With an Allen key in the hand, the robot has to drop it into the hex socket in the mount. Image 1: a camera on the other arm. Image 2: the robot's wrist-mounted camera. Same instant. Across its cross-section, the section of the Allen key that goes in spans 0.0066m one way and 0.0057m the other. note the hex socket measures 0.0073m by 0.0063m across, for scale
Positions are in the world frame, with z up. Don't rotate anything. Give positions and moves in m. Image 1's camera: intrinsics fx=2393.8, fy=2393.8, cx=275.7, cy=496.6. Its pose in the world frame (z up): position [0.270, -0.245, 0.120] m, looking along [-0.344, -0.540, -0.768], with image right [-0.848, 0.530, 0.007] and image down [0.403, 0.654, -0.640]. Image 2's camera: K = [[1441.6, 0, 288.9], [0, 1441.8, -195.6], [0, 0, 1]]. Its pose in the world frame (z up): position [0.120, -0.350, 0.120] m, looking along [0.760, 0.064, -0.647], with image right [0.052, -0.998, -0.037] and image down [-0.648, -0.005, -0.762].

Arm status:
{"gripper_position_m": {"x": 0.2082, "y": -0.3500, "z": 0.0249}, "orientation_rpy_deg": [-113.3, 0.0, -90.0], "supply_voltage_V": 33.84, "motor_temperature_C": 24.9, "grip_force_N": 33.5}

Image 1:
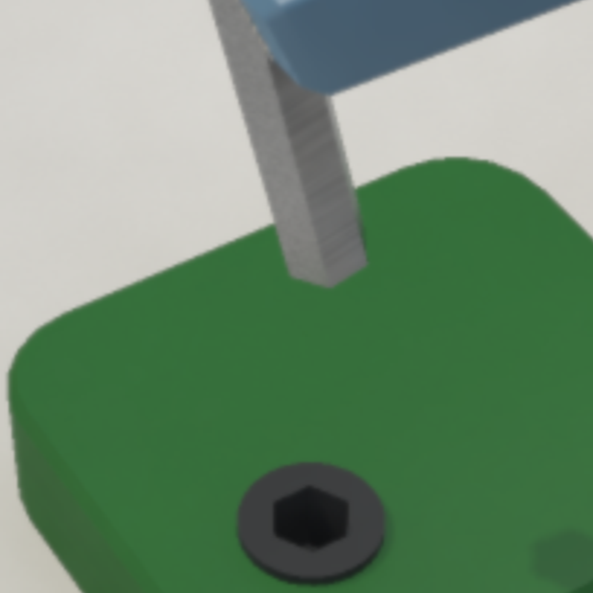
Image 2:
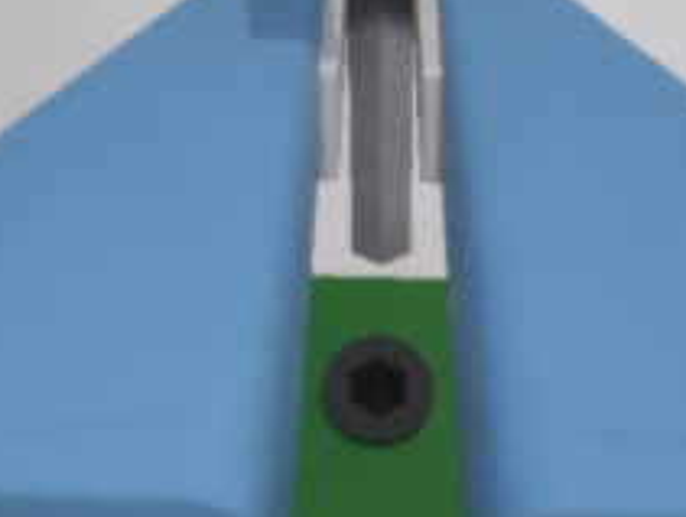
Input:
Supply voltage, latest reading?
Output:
33.84 V

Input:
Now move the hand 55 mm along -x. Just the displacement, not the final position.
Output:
{"x": -0.0550, "y": 0.0000, "z": 0.0000}

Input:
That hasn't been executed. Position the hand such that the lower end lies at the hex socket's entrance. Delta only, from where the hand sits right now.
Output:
{"x": 0.0010, "y": 0.0002, "z": -0.0296}
